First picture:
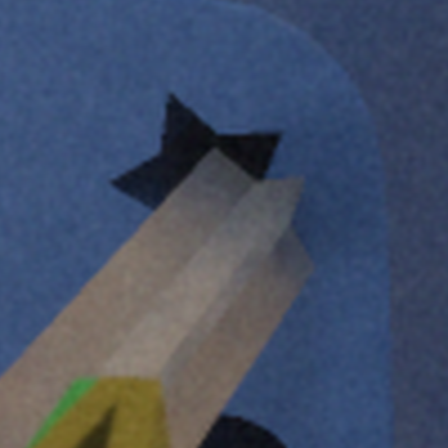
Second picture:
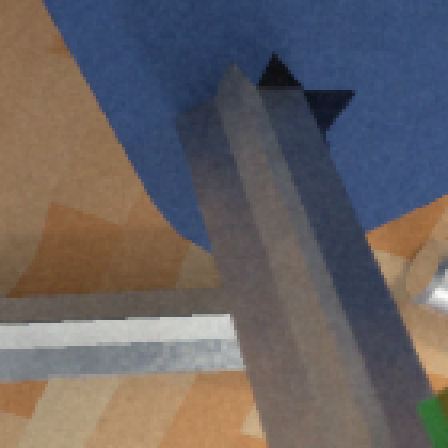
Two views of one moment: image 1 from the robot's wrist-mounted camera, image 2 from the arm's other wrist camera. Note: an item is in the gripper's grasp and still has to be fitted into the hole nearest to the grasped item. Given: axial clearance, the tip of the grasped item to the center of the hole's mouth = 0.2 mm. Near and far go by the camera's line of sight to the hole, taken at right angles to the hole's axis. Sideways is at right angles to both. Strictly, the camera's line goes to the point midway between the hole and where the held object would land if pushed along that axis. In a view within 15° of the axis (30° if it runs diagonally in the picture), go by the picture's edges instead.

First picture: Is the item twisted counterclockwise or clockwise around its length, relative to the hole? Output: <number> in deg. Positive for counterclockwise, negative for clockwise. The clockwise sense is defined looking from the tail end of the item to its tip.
2
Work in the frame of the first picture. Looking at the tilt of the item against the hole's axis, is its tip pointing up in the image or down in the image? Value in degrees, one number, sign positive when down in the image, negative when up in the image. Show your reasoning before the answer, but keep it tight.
Tip at (246, 222)
30 mm back along its center line: (144, 352)
If it were straight, that would be at (145, 354)
The difference has a component of 2.5 px up in the image
At about 15.48 px/mm, that's 2.5 / 15.48 = 0.2 mm
Its tail end leans asin(0.2 / 30) = 0° that way
Final answer: 0
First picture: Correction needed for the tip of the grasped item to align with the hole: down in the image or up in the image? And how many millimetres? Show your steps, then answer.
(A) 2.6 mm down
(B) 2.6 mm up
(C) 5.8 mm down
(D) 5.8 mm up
Tip at (246, 222), hole at (206, 186)
Gap along the axis ≈ 0.2 mm
Pushed straight in, it lands at (247, 222)
Its miss has a component of 35.3 px down in the image
Scale that way ≈ 13.57 px/mm
Offset = 35.3 / 13.57 = 2.6 mm
Final answer: B
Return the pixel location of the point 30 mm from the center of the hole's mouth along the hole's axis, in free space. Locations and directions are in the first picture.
(97, 313)
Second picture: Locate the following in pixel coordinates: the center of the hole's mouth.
(281, 128)
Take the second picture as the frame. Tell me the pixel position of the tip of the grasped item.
(240, 120)
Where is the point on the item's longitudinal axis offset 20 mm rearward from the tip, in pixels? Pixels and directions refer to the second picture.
(278, 227)
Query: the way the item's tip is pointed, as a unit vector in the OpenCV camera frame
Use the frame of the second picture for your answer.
[-0.03, -0.56, 0.83]
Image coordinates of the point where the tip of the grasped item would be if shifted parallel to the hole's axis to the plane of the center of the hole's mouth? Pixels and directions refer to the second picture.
(239, 119)
